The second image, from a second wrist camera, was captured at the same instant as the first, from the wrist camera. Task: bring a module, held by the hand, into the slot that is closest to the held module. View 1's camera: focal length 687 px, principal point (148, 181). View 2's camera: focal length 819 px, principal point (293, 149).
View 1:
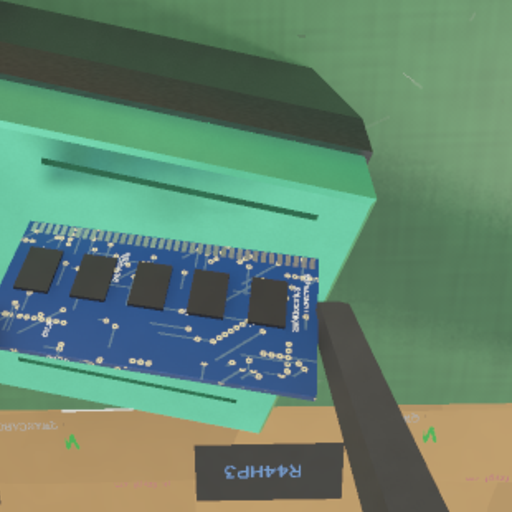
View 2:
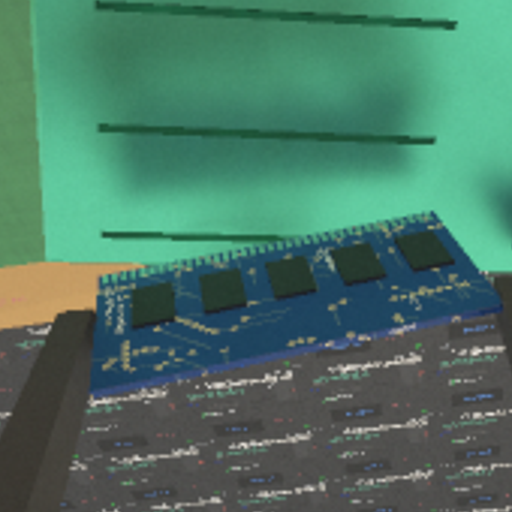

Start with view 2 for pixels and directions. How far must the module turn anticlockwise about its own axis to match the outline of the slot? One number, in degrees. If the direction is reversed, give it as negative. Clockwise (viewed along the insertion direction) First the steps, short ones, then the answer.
Across its leading end, its midline runs from (106, 277) to (426, 214)
Matched to the slot, that would run from (103, 249) to (425, 242)
So it's rolled about 11° anticlockwise
So: -11

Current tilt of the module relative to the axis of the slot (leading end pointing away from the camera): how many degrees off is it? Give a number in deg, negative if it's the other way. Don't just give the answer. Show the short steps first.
If it were straight, the module would be seen about 34° from end-on
It's seen about 29° from end-on
Its tail end leans 34 - 29 = 5° nearer to the camera, so its leading end points further from the camera
So: +5

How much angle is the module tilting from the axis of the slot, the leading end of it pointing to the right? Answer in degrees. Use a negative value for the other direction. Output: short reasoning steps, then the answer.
Leading end at (270, 245)
30 mm back along its center line: (294, 320)
If it were straight, that would be at (279, 334)
The difference has a component of 16.6 px to the right
At about 5.3 px/mm, that's 16.6 / 5.3 = 3.1 mm
Its tail end leans asin(3.1 / 30) = 6° that way, so its leading end points to the left
So: -6

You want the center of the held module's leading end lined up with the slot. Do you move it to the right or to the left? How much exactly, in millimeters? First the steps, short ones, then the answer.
Leading end at (270, 245), slot at (262, 238)
Gap along the axis ≈ 13.2 mm
Pushed straight in, it lands at (267, 214)
Its miss has a component of 6.9 px to the right
Scale that way ≈ 4.21 px/mm
Offset = 6.9 / 4.21 = 1.6 mm
So: left, 1.6 mm

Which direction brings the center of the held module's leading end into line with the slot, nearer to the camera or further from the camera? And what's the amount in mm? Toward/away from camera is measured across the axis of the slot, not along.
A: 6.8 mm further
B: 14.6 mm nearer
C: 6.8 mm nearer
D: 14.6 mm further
A
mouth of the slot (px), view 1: (180, 189)
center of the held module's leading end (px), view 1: (169, 240)
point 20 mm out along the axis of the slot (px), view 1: (176, 238)
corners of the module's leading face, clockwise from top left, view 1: (36, 220), (312, 257), (311, 261), (36, 225)
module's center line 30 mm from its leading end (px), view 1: (146, 334)
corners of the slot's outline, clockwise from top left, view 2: (106, 231), (413, 239), (412, 246), (106, 238)
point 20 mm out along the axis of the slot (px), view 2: (267, 289)
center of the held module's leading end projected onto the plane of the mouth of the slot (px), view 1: (172, 209)
